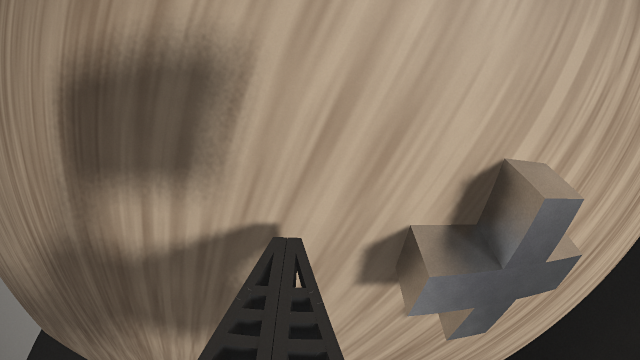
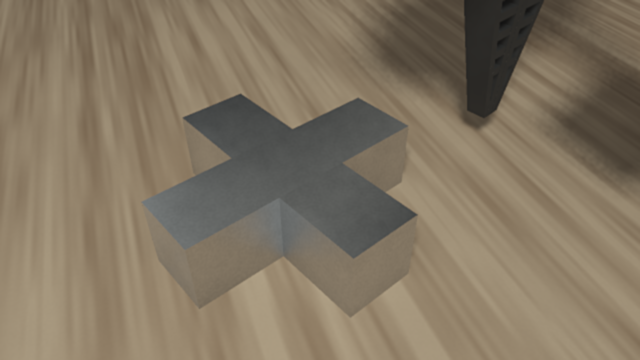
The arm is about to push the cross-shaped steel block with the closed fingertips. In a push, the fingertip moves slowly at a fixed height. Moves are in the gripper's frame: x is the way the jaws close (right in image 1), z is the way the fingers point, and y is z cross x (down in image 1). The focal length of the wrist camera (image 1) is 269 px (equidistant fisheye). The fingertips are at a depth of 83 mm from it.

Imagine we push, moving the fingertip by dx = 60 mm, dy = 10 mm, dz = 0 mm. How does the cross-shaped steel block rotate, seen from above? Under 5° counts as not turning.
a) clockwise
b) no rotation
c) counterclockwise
b
